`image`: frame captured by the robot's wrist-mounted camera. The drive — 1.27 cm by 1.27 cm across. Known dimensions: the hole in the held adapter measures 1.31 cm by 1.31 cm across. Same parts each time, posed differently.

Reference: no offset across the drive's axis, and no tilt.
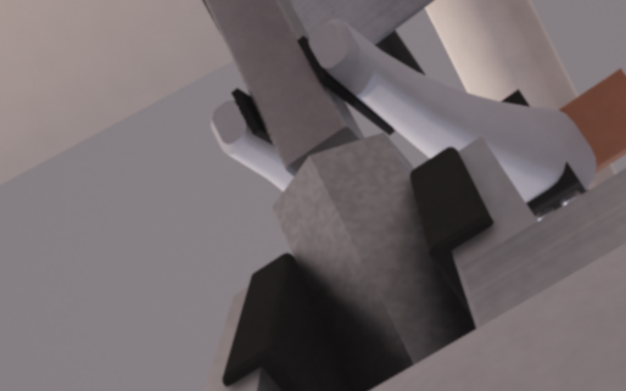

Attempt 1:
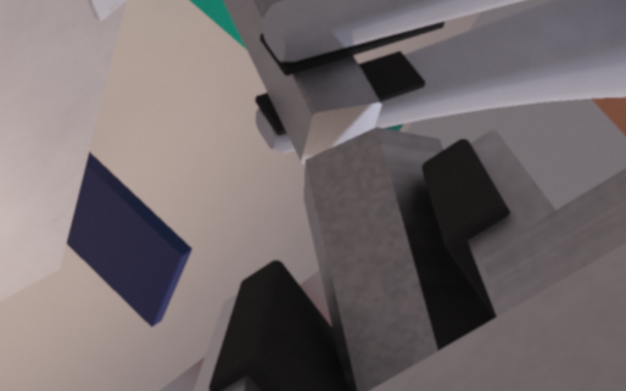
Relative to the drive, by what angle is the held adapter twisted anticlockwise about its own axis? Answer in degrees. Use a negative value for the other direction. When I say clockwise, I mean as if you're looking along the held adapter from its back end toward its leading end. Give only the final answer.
-19
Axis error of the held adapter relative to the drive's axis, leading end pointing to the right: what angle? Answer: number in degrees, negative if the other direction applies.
+12
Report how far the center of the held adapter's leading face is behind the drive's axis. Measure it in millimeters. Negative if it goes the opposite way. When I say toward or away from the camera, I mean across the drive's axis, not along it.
+0.9
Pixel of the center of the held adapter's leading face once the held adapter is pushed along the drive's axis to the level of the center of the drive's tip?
(349, 132)
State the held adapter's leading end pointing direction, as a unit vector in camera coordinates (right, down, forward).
[-0.20, -0.90, 0.38]

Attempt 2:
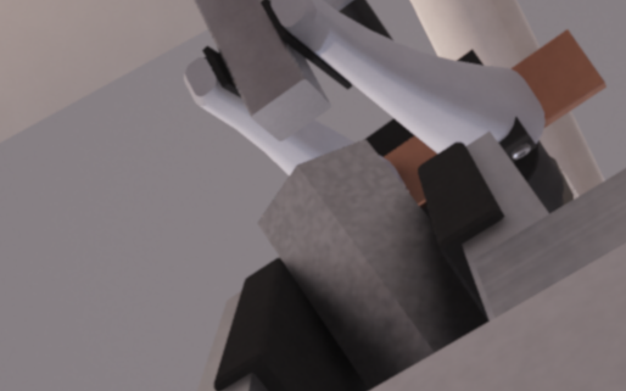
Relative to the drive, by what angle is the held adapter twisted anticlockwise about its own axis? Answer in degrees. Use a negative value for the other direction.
-6
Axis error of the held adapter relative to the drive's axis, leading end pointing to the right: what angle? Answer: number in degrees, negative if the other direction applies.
-8
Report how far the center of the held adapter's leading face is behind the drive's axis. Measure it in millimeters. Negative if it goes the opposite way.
-9.8
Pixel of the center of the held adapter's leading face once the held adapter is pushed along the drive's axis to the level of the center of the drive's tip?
(268, 88)
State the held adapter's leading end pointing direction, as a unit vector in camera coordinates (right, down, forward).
[-0.51, -0.74, 0.43]

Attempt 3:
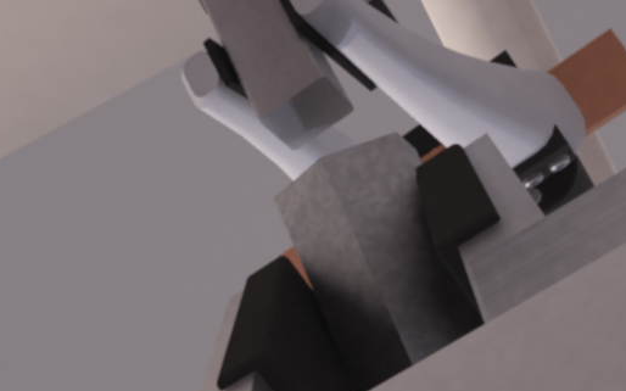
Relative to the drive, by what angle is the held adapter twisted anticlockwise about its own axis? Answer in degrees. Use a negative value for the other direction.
0
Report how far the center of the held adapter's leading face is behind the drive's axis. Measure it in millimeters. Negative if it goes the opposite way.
+4.6
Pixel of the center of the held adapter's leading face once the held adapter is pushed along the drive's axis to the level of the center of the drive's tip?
(321, 126)
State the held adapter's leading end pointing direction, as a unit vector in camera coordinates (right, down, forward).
[-0.39, -0.90, 0.18]

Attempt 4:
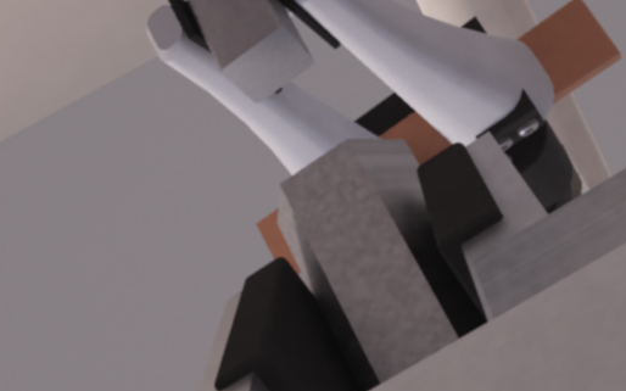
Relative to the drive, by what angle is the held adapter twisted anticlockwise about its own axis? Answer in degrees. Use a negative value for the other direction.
+30
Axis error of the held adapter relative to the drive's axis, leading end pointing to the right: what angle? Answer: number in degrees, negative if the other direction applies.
-1
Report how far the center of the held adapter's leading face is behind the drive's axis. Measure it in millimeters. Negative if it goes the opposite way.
+8.5
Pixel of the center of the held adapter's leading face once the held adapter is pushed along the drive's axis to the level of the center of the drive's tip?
(290, 89)
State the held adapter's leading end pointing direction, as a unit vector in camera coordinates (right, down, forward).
[-0.42, -0.84, 0.34]

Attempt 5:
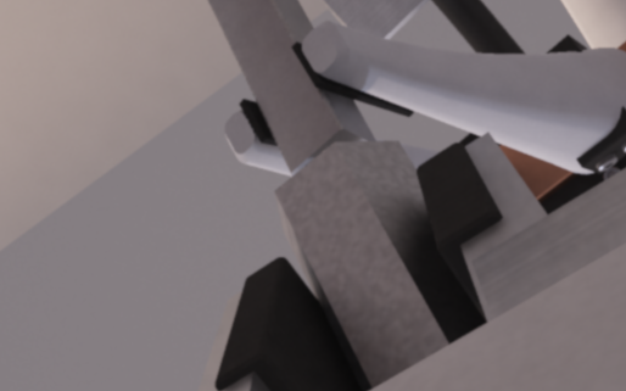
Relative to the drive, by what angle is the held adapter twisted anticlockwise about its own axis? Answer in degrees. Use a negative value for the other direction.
-35
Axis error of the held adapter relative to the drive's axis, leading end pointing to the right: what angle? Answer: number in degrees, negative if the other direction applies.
-2
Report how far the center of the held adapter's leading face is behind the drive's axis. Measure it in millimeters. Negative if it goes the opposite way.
-3.6
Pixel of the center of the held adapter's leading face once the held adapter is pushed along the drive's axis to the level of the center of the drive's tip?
(322, 155)
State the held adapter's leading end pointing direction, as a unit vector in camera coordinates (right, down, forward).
[-0.40, -0.80, 0.45]

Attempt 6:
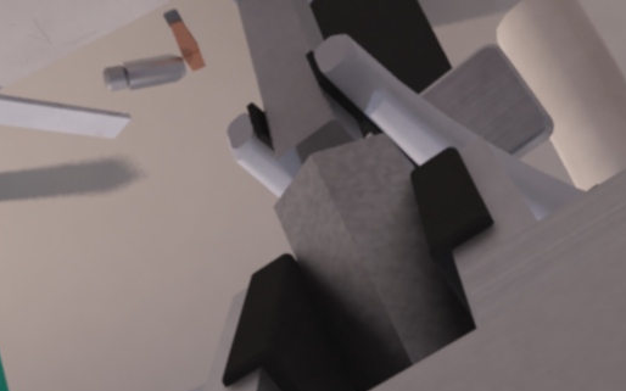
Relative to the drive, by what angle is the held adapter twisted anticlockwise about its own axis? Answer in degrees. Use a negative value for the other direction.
-3
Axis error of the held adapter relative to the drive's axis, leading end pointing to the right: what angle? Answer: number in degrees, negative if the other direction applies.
-6
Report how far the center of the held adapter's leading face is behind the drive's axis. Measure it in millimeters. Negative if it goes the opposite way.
+0.8
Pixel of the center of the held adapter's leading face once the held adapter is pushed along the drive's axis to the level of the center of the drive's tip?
(336, 162)
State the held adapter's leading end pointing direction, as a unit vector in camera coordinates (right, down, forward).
[-0.37, -0.81, 0.45]

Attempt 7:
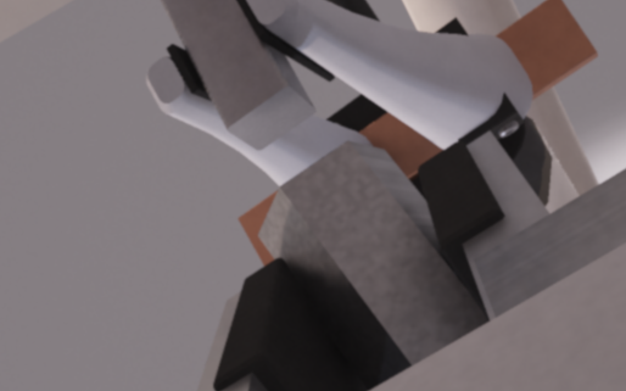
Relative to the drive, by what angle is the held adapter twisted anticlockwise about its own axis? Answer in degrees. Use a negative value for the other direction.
+12
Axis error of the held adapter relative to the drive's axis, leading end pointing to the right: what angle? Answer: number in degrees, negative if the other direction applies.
-8
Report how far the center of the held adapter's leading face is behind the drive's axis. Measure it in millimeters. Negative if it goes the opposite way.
+1.9
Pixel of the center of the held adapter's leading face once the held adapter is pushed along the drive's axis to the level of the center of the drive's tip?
(282, 121)
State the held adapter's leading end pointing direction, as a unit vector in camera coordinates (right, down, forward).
[-0.56, -0.77, 0.30]
